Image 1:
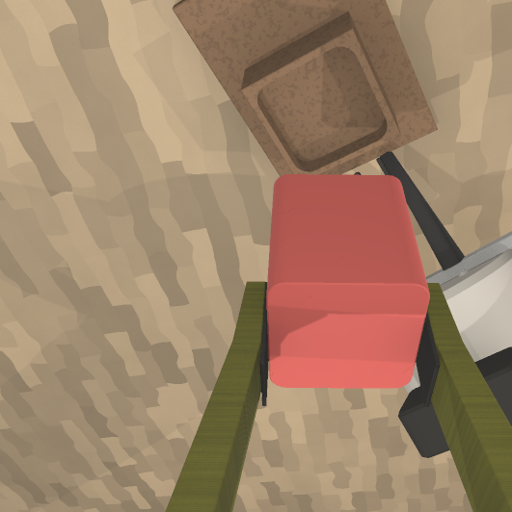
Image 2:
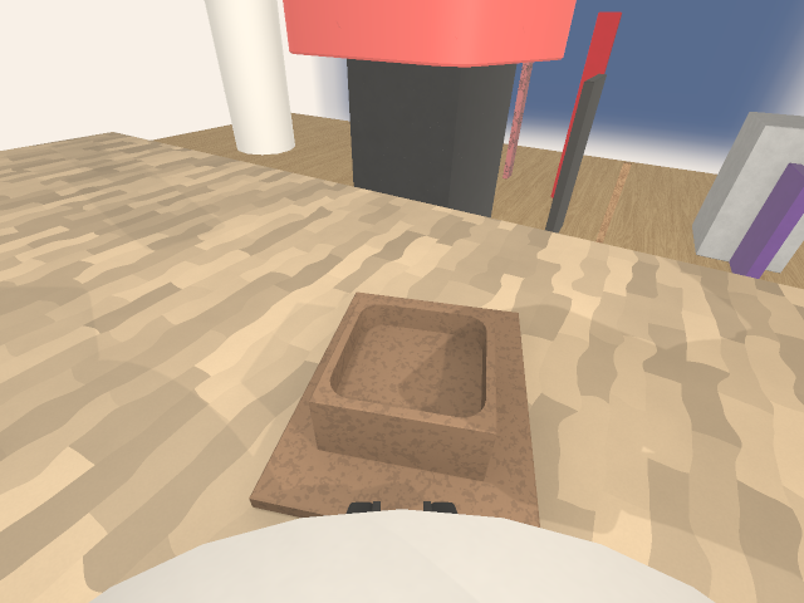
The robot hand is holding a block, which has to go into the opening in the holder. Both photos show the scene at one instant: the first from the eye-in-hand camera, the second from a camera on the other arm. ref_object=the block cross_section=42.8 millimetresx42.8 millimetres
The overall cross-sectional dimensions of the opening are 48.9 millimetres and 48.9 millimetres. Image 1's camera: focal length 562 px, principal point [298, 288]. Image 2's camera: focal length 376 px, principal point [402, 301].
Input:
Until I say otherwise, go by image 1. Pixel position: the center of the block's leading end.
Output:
[335, 227]
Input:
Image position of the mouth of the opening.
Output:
[323, 114]
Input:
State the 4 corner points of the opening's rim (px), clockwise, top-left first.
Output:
[250, 93], [348, 39], [392, 133], [301, 176]
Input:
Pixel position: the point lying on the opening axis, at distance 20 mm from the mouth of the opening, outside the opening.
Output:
[324, 133]
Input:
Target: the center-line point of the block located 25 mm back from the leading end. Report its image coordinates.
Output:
[338, 273]
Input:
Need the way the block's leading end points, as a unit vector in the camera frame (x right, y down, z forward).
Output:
[0.00, -0.67, 0.75]
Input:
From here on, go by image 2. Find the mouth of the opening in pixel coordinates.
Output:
[414, 351]
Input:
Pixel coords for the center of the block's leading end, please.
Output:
[429, 56]
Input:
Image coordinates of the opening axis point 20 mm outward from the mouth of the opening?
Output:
[417, 304]
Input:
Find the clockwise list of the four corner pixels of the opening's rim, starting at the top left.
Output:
[365, 302], [486, 318], [485, 422], [322, 394]
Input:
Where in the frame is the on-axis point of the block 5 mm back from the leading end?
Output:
[430, 26]
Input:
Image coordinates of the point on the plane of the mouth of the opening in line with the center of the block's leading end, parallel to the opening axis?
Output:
[413, 358]
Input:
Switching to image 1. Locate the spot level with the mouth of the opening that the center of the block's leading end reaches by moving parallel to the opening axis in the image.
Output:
[326, 120]
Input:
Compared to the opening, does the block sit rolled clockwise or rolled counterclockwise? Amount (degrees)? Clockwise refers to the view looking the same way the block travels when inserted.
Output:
29 degrees clockwise
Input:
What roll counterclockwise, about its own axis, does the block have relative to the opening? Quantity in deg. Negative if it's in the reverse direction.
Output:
-29
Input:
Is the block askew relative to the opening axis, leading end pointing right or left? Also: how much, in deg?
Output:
0 degrees
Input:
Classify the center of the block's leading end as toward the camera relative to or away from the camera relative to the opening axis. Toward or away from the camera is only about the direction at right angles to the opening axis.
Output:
away
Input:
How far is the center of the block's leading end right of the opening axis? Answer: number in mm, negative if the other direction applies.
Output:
1.2
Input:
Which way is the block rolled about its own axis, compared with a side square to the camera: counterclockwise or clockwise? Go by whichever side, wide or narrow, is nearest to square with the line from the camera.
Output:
clockwise
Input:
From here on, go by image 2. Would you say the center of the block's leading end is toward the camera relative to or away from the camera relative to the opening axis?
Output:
toward
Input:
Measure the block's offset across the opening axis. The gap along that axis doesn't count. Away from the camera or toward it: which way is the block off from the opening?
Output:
toward
